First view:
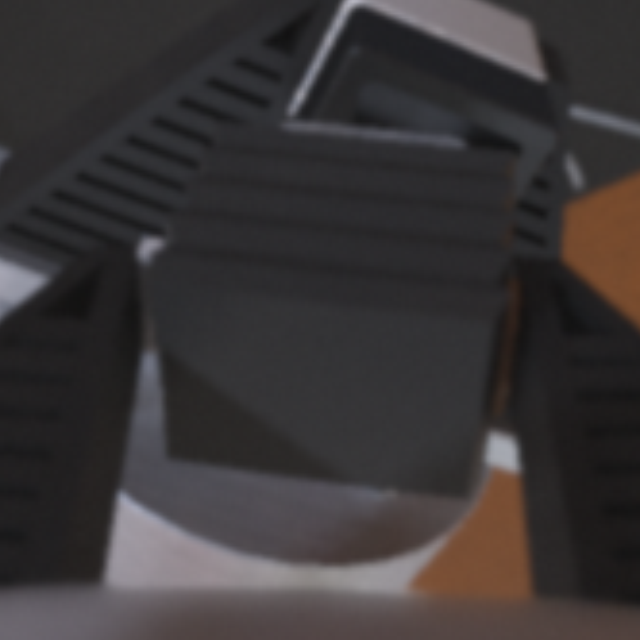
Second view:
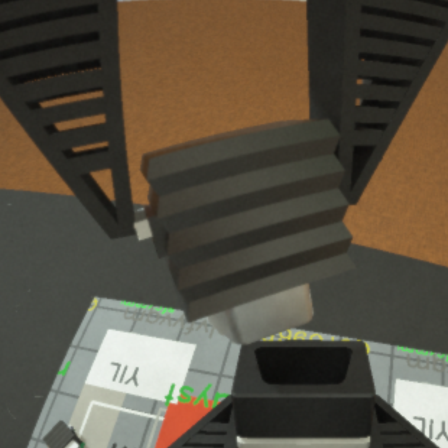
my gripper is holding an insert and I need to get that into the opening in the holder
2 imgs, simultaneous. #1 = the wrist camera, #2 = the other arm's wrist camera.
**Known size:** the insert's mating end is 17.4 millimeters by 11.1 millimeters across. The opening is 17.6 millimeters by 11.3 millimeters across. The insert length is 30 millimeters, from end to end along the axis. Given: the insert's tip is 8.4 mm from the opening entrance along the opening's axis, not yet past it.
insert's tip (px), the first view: (371, 180)
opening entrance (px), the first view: (423, 156)
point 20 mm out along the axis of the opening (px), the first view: (433, 288)
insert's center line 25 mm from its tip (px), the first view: (328, 354)
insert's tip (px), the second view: (266, 320)
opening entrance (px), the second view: (303, 364)
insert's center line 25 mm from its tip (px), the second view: (233, 167)
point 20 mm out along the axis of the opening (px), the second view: (303, 253)
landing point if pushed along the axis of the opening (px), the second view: (268, 362)
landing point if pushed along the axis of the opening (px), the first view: (370, 130)
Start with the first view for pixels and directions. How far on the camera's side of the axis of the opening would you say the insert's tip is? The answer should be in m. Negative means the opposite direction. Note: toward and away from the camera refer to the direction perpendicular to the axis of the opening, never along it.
0.003
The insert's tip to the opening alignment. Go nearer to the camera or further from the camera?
further
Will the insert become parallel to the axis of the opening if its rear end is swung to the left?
no
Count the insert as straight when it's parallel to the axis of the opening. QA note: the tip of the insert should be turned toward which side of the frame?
Left
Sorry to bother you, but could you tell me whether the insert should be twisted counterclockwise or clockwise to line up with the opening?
Clockwise
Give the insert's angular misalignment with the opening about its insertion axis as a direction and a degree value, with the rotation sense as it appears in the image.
anticlockwise 23.3 deg
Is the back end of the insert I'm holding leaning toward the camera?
Yes.
